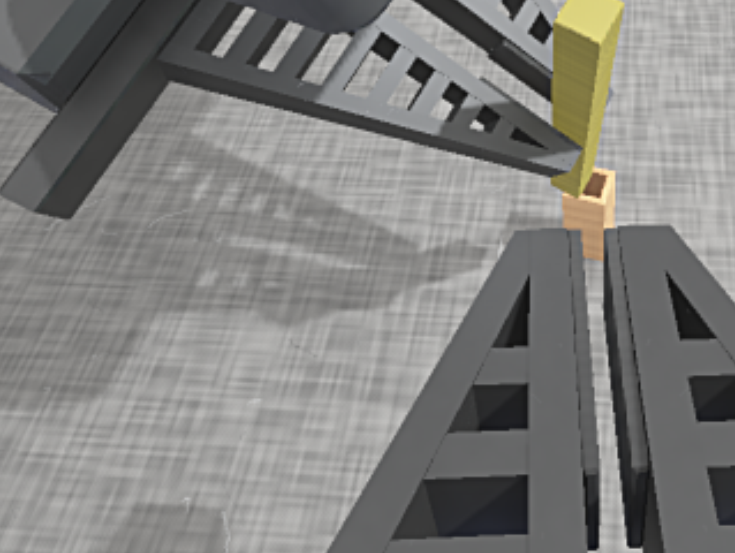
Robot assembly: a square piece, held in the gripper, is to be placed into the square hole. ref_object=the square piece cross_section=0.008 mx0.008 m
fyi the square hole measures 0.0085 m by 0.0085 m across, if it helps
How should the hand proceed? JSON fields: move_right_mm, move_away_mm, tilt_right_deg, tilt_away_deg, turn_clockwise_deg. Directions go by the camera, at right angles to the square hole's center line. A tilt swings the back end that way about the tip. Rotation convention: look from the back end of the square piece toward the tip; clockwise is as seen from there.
{"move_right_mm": 4.6, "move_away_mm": 9.8, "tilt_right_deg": -3, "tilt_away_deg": 21, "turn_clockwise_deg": -11}

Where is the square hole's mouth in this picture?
(589, 182)

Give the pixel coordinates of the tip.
(571, 179)

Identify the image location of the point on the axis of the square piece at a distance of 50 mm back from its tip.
(580, 95)

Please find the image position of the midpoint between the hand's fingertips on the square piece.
(581, 135)

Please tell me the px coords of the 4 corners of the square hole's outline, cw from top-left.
(578, 168), (607, 174), (599, 197), (569, 191)

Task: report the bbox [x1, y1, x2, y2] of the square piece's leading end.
[550, 158, 592, 199]

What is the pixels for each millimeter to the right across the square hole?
3.6

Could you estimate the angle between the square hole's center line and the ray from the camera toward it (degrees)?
39 degrees

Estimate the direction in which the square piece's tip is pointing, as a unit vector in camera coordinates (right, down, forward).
[-0.02, 0.23, 0.97]

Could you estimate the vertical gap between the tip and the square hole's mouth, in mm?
13.6 mm

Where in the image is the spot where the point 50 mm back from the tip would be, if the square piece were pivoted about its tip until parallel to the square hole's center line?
(565, 18)

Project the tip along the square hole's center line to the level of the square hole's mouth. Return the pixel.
(572, 211)
